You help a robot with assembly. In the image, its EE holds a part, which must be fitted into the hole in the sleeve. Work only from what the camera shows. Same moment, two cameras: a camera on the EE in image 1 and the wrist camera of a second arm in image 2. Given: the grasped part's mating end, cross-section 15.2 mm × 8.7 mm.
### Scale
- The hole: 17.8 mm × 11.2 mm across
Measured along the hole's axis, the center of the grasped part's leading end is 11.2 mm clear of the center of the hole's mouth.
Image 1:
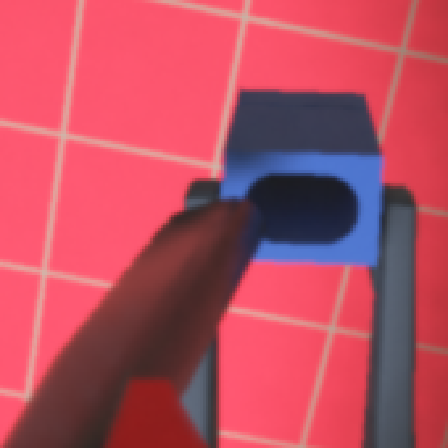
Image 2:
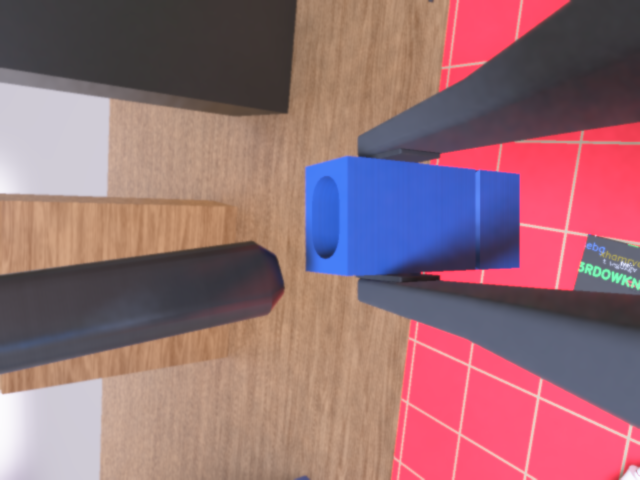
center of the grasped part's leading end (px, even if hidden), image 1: [217, 224]
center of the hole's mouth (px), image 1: [301, 209]
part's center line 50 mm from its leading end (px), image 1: [125, 366]
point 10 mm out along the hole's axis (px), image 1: [301, 228]
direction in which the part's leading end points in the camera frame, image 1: [0.12, -0.33, 0.94]
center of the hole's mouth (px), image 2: [325, 217]
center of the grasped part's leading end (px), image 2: [276, 274]
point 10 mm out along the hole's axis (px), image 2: [282, 216]
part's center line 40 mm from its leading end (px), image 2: [54, 314]
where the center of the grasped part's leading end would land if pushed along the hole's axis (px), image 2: [323, 272]
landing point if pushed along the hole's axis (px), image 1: [222, 203]
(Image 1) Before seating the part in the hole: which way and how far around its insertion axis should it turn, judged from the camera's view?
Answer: clockwise 20°
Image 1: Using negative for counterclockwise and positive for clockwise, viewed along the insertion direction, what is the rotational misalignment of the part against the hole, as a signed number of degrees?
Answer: -20°
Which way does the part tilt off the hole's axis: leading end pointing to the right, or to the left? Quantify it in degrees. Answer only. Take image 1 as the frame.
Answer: right, 7°
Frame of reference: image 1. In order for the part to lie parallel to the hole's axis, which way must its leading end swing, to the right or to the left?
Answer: left
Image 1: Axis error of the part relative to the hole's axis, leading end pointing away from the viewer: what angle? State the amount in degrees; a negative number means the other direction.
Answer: -1
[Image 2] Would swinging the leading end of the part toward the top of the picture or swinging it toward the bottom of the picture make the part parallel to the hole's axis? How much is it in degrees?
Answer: down, 7°
